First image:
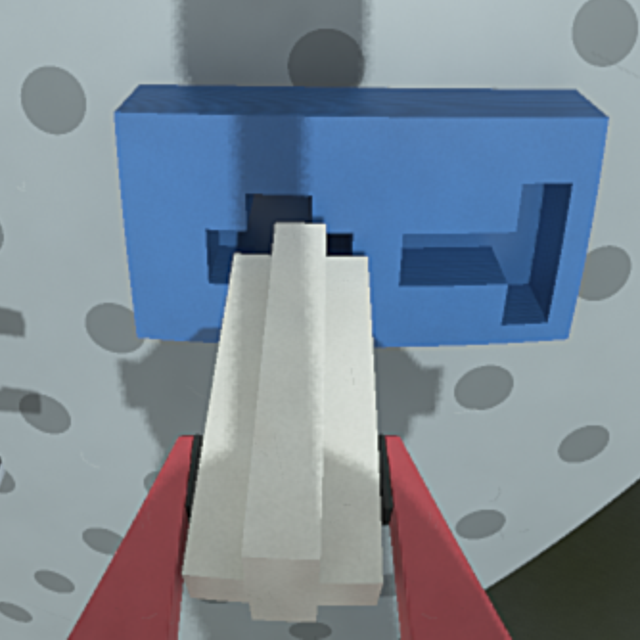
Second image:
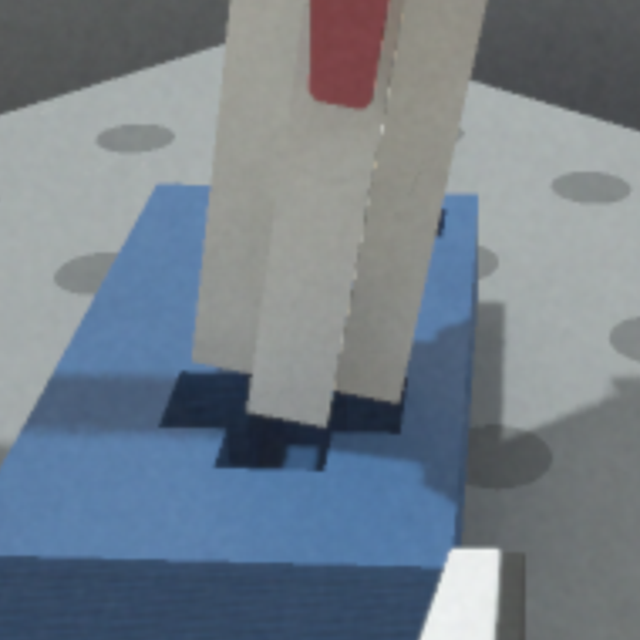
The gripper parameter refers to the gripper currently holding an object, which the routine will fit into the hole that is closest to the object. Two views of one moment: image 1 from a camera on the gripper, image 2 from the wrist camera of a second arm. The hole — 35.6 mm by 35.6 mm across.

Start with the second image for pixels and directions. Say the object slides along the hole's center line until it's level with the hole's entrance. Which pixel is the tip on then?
(302, 383)
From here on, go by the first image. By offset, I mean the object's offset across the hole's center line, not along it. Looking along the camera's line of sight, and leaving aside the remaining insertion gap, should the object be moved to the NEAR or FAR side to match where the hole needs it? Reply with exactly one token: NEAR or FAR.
NEAR
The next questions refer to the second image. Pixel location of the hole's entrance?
(287, 401)
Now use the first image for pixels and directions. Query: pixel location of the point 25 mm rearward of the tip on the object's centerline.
(296, 351)
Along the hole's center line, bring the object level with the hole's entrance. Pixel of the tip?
(301, 266)
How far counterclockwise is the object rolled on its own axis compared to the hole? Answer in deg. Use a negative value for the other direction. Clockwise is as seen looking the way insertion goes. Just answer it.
0
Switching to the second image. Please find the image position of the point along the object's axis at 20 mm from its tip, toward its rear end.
(320, 248)
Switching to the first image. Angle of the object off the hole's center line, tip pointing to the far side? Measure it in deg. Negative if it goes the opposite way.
-12
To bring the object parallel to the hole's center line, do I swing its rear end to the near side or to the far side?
near side
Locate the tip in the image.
(300, 273)
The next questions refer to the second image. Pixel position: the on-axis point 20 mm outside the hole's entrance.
(277, 284)
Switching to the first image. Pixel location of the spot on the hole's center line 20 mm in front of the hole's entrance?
(273, 305)
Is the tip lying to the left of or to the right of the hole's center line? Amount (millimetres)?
6 mm right
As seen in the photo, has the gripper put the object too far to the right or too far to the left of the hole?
It has put it too far to the right.
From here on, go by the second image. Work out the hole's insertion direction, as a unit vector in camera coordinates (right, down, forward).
[-0.04, 0.81, 0.59]
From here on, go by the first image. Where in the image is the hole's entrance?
(279, 259)
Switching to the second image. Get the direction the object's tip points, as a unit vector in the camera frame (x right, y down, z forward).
[-0.24, 0.79, 0.57]
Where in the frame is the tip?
(301, 363)
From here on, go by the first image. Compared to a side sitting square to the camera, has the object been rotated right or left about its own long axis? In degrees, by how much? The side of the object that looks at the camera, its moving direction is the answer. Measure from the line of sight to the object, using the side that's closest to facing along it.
2° left
